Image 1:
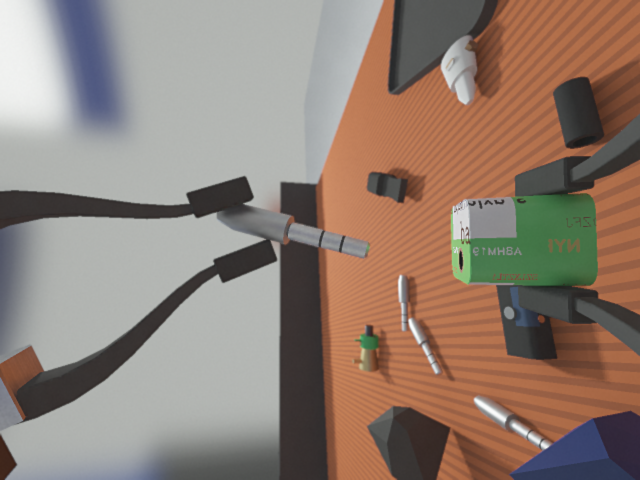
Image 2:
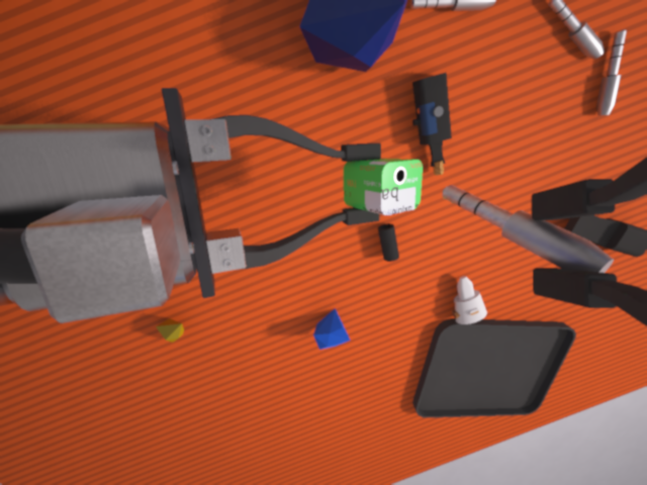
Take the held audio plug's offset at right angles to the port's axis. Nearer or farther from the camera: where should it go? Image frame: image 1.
farther
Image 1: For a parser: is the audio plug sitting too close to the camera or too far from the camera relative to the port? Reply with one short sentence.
It is too close to the camera.
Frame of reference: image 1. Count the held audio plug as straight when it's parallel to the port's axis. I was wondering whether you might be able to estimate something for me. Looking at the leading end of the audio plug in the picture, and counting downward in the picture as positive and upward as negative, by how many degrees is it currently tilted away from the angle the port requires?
+15°
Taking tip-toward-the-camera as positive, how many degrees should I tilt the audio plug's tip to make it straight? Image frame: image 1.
4 degrees
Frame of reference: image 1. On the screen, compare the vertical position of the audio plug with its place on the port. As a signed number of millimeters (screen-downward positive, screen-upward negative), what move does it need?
+3.5 mm
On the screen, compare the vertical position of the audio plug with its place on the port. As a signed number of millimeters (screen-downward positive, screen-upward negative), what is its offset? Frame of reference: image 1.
-3.5 mm
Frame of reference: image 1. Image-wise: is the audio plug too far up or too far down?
Too far up
